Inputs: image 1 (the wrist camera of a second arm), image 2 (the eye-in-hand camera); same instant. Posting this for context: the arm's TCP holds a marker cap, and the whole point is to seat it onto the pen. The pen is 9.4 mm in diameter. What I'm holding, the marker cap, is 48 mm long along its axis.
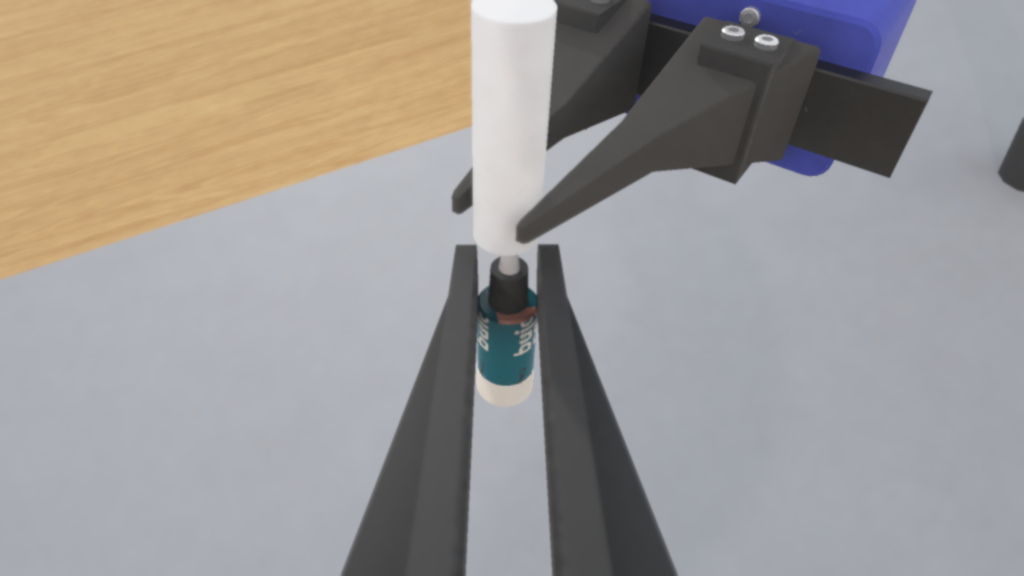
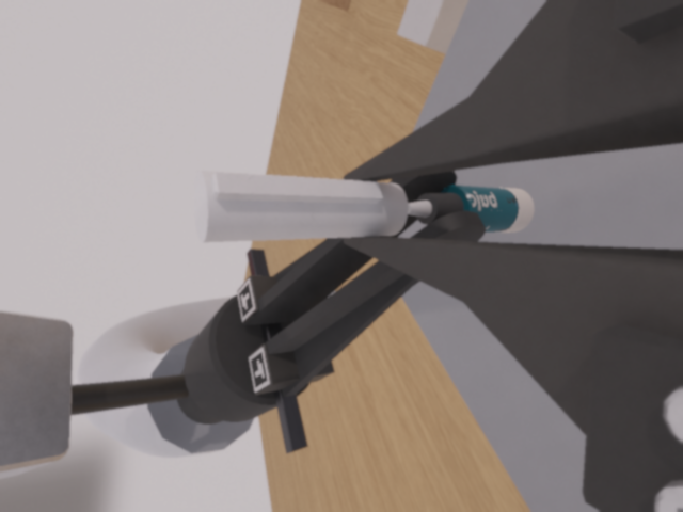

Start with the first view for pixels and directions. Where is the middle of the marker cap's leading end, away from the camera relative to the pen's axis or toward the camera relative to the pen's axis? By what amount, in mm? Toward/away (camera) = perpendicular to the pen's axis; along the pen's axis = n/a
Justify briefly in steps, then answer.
The first view: leading end at [506, 234], pen at [510, 244]
The second view: leading end at [390, 209], pen at [407, 208]
Let g be the gap along the axis, d the offset away from the first view's camera, and s the offset to the right in the first view
s ≈ -0.9 mm
In the first view it looks 1.9 mm out along the axis: 0.76 g + 0.65 d = 1.9
In the second view it looks 4.3 mm out along the axis: 0.73 g - 0.55 d - 0.39 s = 4.3
Solving: g = 4.0 mm, d = -1.8 mm
Answer: Toward, 1.8 mm
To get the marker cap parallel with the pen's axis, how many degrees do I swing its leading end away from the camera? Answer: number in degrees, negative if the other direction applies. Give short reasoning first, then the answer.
If it were straight, the marker cap would be seen about 50° from end-on
It's seen about 50° from end-on
Its tail end leans 50 - 50 = 0°
Answer: 0
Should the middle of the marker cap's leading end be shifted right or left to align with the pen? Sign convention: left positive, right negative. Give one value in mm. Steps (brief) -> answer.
Leading end at [506, 234], pen at [510, 244]
Gap along the axis ≈ 4.0 mm
Pushed straight on, it lands at [505, 249]
Its miss has a component of 4.2 px left
Scale that way ≈ 4.66 px/mm
Offset = 4.2 / 4.66 = 0.9 mm
Answer: -0.9
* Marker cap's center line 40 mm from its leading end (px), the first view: [512, 52]
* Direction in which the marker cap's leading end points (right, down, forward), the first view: [-0.03, 0.73, 0.68]
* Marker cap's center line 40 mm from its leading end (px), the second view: [240, 207]
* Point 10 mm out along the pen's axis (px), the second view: [377, 208]
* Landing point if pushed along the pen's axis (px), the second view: [402, 209]
